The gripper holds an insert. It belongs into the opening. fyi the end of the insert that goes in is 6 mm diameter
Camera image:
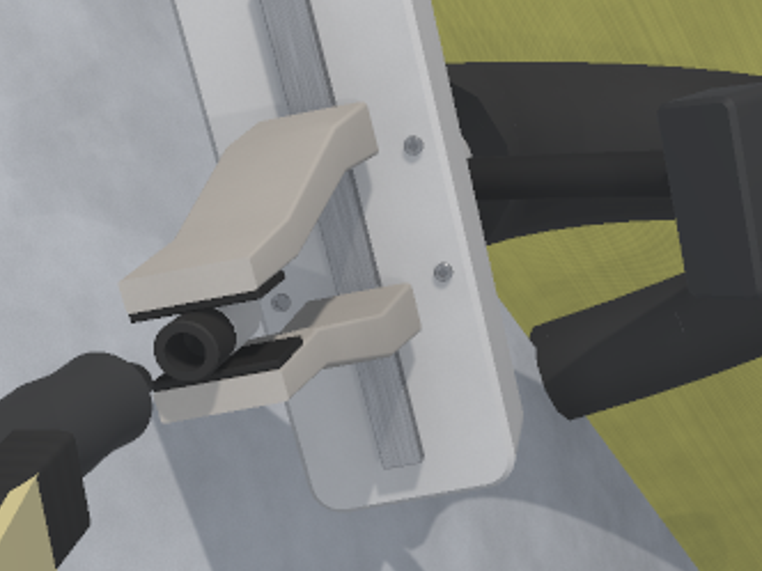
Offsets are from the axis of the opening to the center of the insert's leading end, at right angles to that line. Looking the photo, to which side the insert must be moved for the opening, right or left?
Right
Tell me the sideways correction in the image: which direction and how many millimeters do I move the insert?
Right, 0.7 mm
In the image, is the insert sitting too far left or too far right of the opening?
Left
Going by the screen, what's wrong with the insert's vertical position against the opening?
It's high
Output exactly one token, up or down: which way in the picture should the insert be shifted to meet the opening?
down
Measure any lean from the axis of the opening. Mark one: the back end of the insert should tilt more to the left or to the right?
right
